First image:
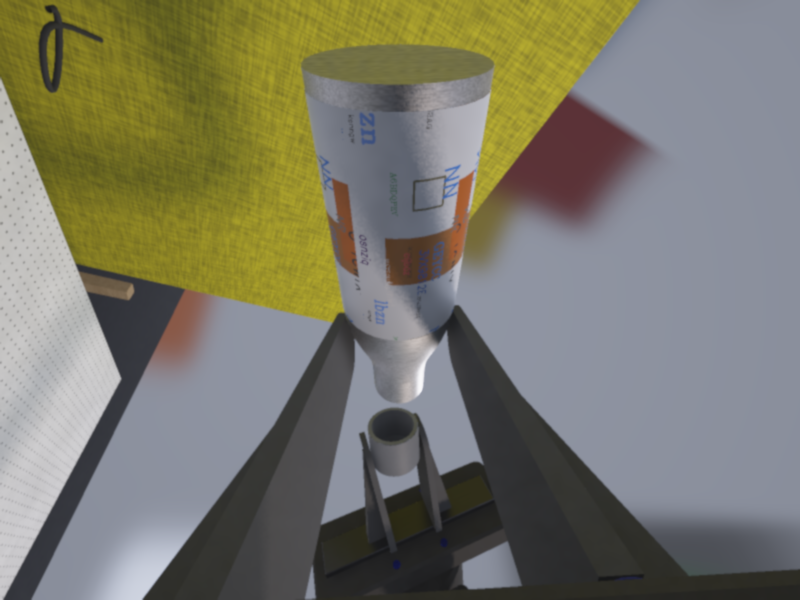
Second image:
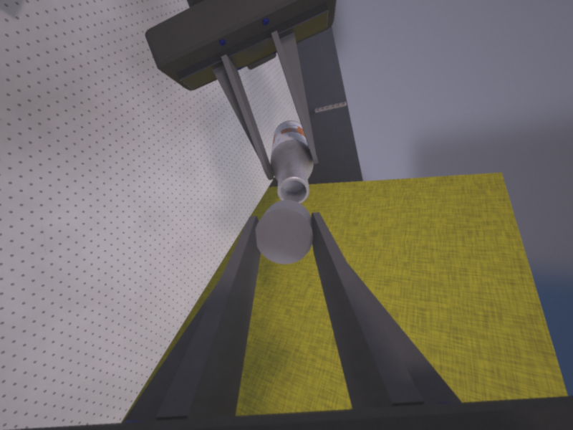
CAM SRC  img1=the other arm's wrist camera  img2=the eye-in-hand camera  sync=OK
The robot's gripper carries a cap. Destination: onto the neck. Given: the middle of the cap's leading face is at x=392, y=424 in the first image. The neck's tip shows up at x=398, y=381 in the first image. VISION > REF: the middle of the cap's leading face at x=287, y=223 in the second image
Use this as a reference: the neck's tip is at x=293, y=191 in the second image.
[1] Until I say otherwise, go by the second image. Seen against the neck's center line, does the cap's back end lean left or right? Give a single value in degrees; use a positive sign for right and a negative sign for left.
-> -4
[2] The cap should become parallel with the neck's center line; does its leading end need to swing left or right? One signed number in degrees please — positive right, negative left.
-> -4
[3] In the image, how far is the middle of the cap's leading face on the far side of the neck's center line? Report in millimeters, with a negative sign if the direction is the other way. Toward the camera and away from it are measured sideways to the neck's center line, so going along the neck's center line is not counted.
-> -2
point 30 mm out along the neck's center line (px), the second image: x=294, y=216
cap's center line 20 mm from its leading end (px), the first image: x=395, y=451
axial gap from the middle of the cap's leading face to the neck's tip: 39 mm
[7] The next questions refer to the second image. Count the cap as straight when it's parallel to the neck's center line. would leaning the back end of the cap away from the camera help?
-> yes
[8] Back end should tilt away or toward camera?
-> away
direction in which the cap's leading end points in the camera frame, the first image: [-0.06, -0.91, -0.40]
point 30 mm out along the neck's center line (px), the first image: x=399, y=411
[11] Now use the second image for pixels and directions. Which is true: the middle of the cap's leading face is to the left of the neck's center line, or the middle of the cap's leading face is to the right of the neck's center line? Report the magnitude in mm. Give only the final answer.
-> left, 4 mm
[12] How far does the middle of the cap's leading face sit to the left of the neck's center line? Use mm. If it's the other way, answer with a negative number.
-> +4
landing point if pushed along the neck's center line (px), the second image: x=287, y=189
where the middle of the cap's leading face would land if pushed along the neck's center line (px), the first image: x=391, y=387
